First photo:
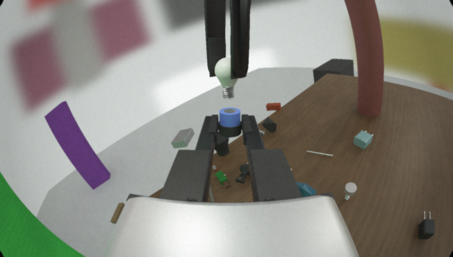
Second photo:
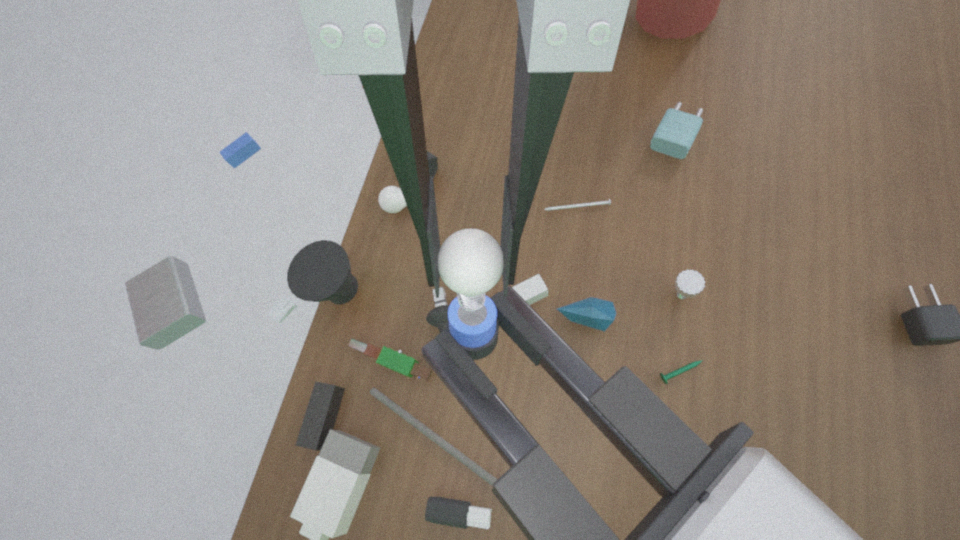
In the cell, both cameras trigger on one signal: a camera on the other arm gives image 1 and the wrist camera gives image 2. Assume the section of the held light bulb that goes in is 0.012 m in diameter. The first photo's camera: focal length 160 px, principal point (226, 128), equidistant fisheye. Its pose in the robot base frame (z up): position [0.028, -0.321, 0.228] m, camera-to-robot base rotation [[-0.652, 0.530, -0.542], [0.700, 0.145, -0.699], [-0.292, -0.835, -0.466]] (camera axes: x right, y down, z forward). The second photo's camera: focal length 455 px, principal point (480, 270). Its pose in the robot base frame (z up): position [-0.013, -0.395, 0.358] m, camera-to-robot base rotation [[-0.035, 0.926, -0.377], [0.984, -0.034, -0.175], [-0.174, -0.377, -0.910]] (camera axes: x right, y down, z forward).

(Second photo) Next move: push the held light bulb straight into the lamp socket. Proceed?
No. Shift the held light bulb 1.8 mm to the far side. Then slide it straight in.
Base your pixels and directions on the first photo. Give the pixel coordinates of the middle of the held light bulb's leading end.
(228, 97)
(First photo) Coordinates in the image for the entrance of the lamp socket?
(229, 110)
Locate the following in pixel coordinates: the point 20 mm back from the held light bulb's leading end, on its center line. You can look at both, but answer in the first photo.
(228, 77)
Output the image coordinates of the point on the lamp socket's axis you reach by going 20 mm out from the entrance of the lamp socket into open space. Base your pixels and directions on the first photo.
(229, 91)
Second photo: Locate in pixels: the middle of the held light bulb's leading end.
(471, 299)
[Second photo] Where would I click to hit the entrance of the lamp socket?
(472, 312)
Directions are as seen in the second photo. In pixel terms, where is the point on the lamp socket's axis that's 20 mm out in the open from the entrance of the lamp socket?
(471, 288)
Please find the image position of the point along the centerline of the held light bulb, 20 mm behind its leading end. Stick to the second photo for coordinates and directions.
(471, 272)
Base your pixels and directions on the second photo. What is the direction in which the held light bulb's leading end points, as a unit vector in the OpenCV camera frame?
[0.00, 0.57, 0.82]
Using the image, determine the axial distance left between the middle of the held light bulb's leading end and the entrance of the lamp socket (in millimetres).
14.3 mm
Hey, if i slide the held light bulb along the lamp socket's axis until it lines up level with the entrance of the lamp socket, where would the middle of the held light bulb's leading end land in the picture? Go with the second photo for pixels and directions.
(471, 316)
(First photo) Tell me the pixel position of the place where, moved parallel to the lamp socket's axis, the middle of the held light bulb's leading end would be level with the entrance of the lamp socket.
(228, 111)
